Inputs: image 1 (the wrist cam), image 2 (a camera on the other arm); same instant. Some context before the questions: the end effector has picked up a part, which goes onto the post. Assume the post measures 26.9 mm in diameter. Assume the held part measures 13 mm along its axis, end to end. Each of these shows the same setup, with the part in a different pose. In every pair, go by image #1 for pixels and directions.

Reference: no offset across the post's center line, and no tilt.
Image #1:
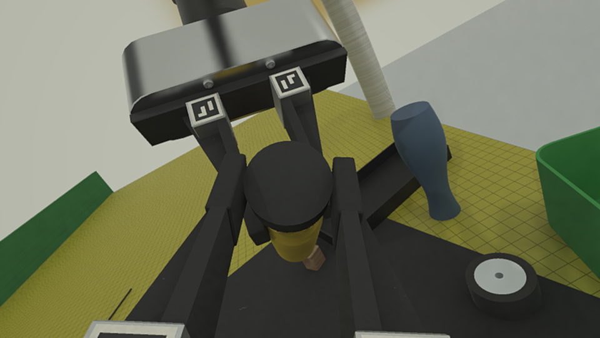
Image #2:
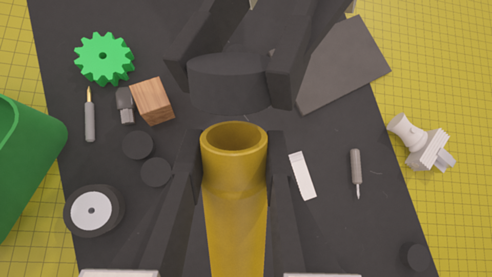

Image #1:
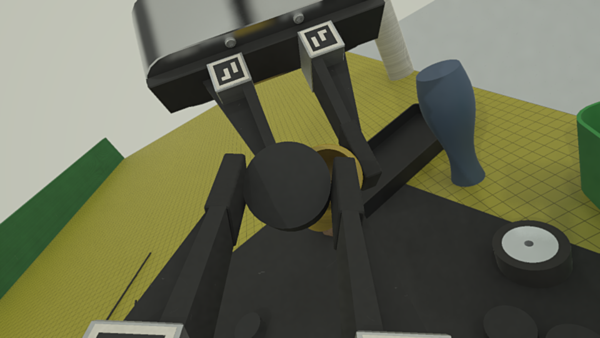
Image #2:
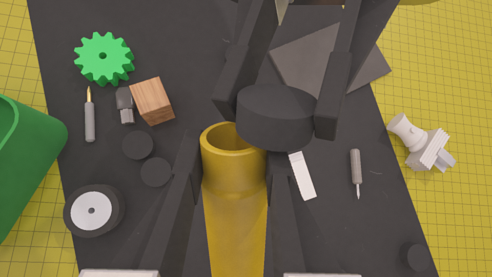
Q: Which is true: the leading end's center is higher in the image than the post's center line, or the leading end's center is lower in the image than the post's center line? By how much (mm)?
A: 6.5 mm lower
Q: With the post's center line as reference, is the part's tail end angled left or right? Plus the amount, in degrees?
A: 5 degrees left
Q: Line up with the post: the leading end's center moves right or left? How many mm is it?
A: 14.3 mm right
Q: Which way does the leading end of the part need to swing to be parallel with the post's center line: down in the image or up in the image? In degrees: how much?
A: 1 degree up
